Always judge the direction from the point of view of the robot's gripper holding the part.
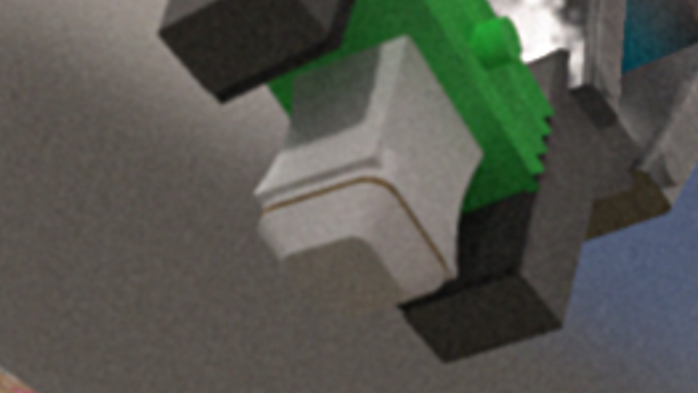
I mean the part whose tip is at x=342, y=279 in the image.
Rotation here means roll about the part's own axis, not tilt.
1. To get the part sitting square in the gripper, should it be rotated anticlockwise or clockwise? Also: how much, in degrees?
5° clockwise
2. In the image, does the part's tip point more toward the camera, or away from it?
Toward
